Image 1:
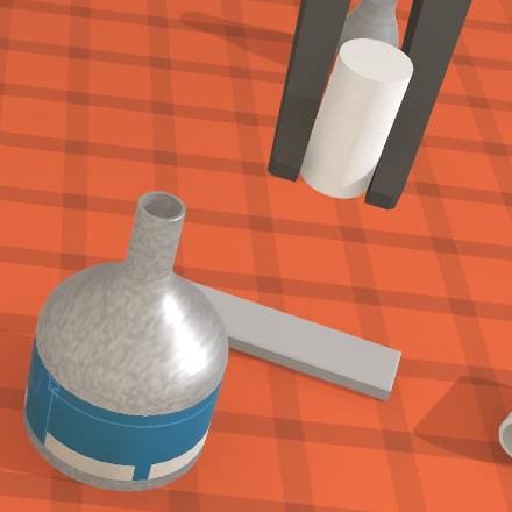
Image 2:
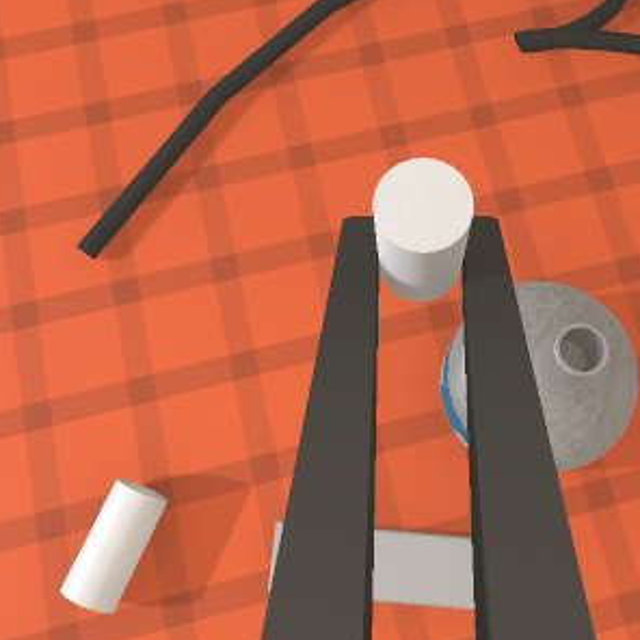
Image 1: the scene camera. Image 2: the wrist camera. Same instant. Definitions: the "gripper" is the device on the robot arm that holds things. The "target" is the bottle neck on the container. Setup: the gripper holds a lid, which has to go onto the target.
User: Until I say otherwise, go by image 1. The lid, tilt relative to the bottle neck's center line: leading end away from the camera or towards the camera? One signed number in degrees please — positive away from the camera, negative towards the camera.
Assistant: 2
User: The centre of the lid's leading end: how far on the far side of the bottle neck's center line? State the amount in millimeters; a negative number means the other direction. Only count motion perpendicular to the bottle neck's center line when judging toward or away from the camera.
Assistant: -11.6
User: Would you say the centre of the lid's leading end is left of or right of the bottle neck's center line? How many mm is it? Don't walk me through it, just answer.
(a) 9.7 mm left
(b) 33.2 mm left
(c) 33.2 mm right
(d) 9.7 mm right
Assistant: c
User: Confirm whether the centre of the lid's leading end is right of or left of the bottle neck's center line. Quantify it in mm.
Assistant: right, 33.2 mm
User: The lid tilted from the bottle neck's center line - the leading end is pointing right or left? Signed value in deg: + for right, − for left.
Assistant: -2
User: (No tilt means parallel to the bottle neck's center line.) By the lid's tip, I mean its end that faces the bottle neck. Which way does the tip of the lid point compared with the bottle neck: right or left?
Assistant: Left
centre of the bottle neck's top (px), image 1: (162, 205)
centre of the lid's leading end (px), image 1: (333, 176)
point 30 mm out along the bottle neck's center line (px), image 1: (187, 92)
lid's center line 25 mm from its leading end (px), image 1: (371, 74)
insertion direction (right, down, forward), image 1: [-0.12, 0.76, 0.63]
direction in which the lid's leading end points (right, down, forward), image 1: [-0.15, 0.73, 0.67]
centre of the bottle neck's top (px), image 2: (581, 349)
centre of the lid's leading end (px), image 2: (420, 262)
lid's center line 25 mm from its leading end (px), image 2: (422, 212)
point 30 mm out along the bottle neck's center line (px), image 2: (624, 322)
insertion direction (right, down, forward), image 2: [-0.02, 0.30, 0.95]
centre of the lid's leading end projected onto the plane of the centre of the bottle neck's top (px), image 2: (413, 294)
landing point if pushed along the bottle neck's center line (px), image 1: (302, 275)
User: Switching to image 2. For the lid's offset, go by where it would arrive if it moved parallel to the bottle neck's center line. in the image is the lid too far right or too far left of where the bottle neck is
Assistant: too far left
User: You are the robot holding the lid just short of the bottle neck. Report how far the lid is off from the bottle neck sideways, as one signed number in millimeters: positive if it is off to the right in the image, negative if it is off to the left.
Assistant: -33.4 mm
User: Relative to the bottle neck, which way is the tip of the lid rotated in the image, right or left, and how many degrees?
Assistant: Right, 2 degrees
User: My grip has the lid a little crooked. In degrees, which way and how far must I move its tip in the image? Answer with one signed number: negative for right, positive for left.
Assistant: 2°
